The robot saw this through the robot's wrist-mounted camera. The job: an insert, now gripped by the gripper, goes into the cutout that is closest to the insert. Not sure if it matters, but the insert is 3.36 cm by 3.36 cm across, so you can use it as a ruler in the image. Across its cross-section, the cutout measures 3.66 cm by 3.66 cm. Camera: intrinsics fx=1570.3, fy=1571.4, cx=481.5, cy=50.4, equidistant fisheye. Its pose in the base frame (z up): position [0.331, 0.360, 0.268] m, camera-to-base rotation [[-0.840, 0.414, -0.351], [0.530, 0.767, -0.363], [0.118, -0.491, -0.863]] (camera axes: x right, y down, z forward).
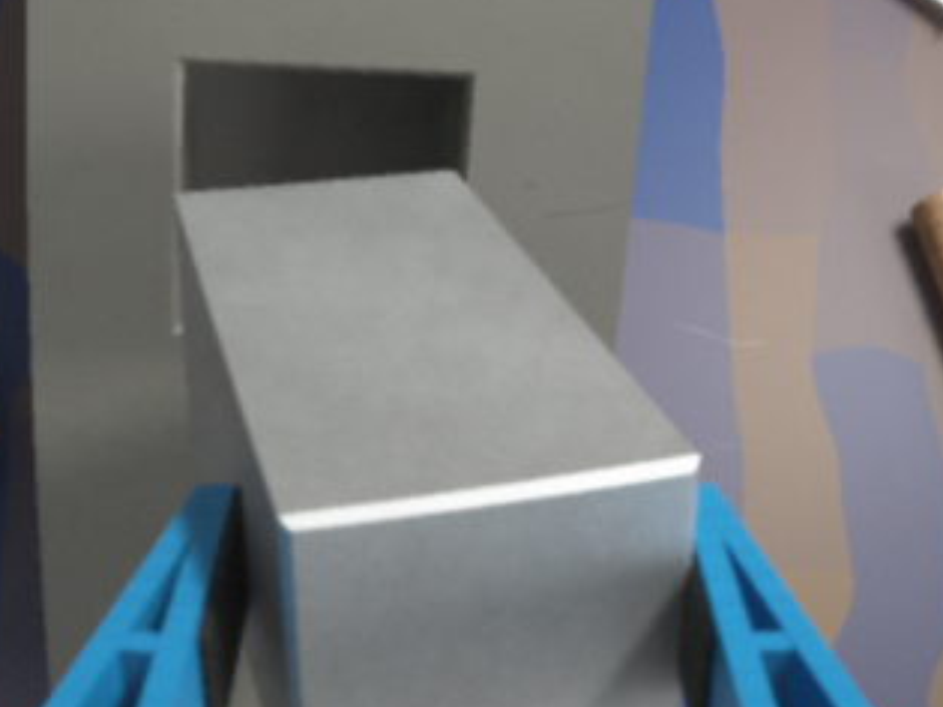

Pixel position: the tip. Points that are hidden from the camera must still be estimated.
[318, 310]
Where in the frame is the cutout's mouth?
[318, 207]
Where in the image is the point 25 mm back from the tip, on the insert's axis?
[363, 401]
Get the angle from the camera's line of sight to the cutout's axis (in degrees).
20.0
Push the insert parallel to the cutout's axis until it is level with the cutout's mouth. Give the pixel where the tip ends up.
[319, 251]
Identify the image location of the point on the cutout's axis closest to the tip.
[317, 262]
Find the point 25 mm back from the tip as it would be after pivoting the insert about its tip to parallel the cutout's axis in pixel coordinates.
[317, 403]
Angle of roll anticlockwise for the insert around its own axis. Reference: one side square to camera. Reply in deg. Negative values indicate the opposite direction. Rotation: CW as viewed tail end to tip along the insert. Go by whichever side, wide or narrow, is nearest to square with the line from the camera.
-21.6
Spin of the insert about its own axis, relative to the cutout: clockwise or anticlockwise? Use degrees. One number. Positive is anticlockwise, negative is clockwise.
4.0
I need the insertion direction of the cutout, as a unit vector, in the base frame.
[-0.36, -0.59, -0.72]
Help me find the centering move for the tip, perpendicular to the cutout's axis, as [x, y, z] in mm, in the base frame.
[-2.1, -4.0, 4.3]
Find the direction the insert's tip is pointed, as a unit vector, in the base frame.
[-0.19, -0.67, -0.71]
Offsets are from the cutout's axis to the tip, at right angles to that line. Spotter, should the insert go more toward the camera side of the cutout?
Yes
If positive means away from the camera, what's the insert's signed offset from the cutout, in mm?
+6.3 mm
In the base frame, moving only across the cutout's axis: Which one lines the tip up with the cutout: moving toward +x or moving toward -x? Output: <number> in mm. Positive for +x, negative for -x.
-2.1
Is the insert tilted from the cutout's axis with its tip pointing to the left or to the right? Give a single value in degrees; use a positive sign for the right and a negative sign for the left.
-11.2
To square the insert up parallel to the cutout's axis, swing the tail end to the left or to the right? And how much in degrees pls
11.2 degrees left
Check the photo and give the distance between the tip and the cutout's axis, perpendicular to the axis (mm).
6.3
